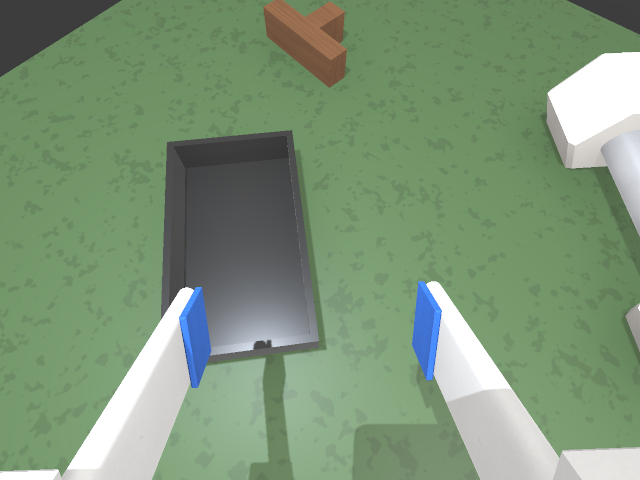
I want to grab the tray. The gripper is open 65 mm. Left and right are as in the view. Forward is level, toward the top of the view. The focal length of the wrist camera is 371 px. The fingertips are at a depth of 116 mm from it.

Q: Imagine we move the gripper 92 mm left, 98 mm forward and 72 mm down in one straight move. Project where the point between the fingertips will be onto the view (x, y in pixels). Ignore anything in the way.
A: [158, 174]

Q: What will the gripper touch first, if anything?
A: Nothing
